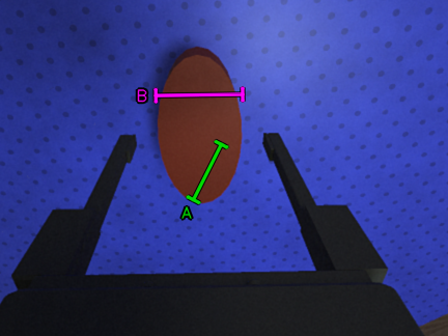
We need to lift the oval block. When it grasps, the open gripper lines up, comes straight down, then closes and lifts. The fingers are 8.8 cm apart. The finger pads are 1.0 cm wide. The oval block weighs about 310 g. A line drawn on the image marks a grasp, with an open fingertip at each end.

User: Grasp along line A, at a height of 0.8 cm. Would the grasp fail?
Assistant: Yes.
